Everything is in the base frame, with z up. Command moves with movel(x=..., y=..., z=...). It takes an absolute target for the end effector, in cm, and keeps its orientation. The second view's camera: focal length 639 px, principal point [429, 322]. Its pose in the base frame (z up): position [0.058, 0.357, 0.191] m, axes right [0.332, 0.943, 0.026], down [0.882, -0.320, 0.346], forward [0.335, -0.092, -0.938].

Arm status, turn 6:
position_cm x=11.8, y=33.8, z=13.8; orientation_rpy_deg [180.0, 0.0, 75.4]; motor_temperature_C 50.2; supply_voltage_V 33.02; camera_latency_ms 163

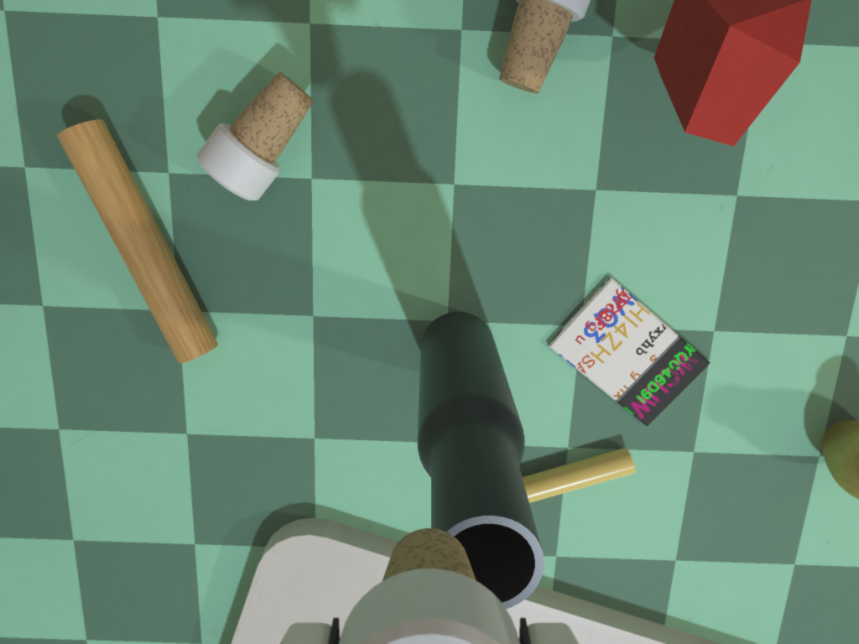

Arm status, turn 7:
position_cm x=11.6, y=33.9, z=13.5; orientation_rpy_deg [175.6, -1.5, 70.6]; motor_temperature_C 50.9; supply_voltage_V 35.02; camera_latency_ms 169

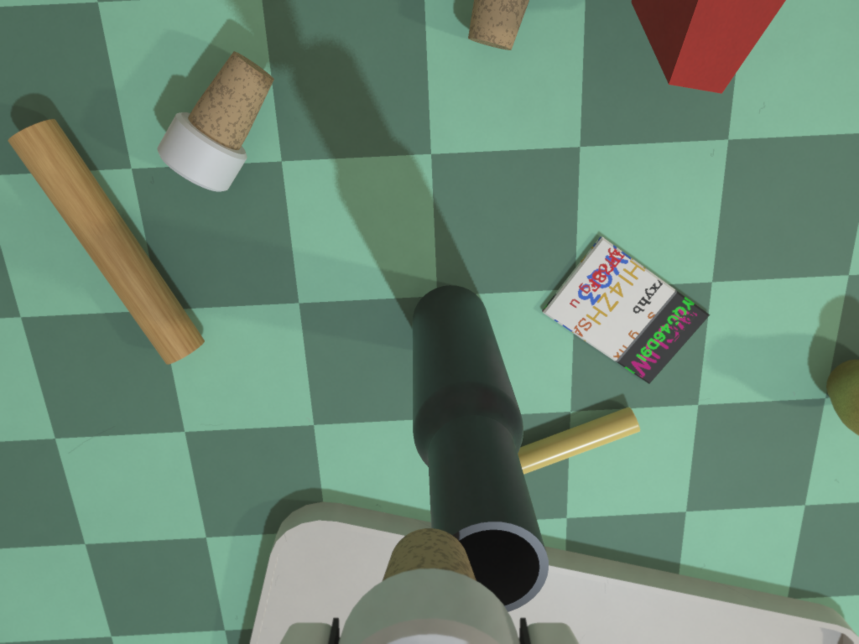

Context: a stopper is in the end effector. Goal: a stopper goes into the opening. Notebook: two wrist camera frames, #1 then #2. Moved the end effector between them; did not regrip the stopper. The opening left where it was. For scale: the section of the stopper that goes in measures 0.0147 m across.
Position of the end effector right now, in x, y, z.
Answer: x=11.6, y=33.9, z=13.5
